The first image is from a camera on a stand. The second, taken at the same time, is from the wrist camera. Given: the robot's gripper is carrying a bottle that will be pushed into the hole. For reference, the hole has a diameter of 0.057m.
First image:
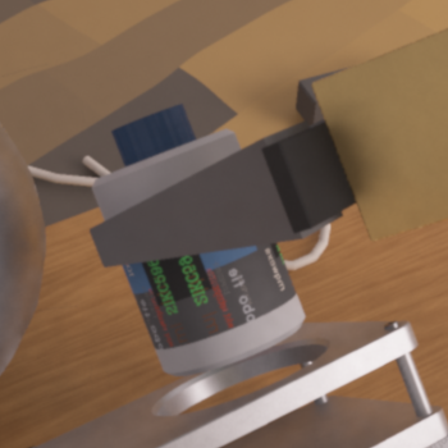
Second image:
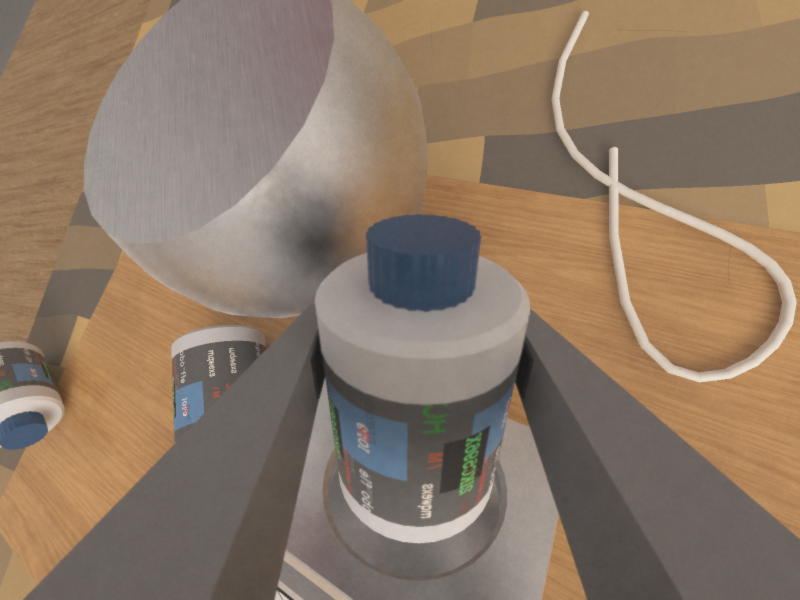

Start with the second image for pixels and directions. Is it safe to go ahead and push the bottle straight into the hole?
Yes. It's lined up and straight, so push it straight in.
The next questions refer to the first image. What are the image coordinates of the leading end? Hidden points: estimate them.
(236, 348)
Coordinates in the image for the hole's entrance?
(240, 375)
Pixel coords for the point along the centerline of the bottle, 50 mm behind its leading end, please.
(178, 198)
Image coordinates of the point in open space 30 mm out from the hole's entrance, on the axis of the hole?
(206, 287)
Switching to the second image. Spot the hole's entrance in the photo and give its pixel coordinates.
(414, 475)
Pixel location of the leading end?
(415, 465)
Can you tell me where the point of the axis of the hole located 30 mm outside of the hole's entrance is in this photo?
(416, 411)
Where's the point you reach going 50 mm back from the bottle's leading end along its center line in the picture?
(419, 336)
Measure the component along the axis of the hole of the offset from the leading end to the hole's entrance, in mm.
8.8 mm
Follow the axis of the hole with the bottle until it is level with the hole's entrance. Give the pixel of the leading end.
(414, 482)
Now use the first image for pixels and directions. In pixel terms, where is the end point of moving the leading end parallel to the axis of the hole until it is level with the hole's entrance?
(246, 374)
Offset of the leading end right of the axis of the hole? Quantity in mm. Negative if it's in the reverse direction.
1.9
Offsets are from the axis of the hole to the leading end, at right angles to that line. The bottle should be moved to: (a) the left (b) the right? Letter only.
a
